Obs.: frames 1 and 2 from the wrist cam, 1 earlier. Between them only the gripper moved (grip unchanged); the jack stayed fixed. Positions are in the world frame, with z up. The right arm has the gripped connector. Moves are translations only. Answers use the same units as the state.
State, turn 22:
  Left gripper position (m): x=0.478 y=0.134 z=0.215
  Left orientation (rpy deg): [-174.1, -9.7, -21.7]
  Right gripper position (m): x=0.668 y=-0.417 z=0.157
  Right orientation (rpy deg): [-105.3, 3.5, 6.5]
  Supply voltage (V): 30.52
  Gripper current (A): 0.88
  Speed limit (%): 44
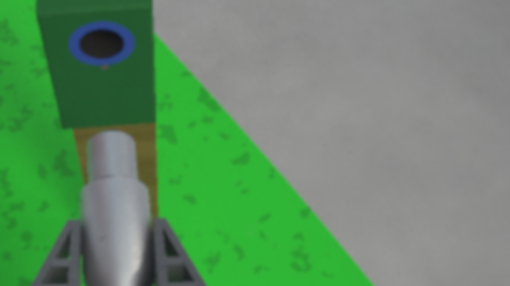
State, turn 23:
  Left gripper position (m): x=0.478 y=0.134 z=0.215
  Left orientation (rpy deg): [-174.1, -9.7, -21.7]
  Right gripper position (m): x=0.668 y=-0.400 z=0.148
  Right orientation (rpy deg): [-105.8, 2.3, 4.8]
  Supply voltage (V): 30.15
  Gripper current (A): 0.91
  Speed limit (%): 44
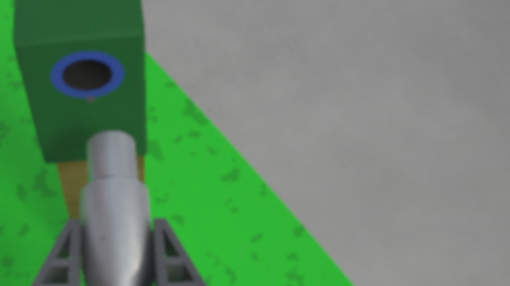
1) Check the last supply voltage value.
30.15 V
